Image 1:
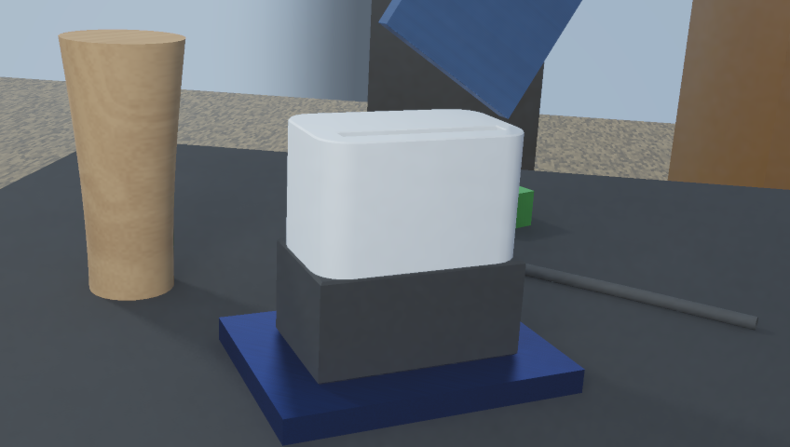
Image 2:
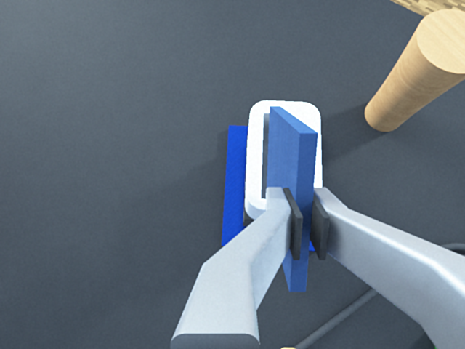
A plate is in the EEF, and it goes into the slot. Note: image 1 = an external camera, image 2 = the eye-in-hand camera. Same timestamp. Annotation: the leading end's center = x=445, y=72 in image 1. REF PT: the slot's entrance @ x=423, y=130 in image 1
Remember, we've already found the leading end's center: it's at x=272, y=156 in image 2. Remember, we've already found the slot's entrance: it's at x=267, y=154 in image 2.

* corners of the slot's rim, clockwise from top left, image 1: x=336, y=131, x=495, y=125, x=505, y=129, x=343, y=136
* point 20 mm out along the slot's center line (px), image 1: x=426, y=74
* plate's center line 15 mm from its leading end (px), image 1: x=468, y=36
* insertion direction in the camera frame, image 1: [-0.05, 0.95, 0.30]
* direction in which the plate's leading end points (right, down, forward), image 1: [-0.53, 0.85, 0.00]
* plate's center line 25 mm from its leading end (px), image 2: x=278, y=167
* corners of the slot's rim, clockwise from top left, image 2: x=263, y=112, x=273, y=113, x=272, y=199, x=260, y=199
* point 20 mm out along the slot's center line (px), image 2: x=270, y=143
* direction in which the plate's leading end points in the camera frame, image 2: [0.00, -0.30, 0.95]
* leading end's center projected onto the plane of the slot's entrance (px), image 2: x=269, y=166
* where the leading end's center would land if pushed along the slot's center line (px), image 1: x=442, y=128
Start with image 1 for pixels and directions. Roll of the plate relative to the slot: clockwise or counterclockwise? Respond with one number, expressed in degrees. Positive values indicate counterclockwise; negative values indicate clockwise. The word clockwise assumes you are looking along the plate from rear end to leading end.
+3
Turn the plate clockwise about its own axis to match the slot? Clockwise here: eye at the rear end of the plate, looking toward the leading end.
yes
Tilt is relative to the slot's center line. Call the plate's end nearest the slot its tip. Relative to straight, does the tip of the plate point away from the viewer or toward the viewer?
toward
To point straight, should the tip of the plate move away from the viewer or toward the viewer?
away
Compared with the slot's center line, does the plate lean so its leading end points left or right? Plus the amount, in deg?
28° left
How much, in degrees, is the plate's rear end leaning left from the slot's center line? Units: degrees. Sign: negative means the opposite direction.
-28
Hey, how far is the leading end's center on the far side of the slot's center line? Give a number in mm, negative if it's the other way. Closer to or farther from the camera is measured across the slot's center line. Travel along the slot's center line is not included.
+5
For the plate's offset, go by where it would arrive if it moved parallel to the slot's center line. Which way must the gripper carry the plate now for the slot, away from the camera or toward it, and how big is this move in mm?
Toward the camera, 5 mm.
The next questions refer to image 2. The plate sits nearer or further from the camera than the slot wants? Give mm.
Nearer, 8 mm.
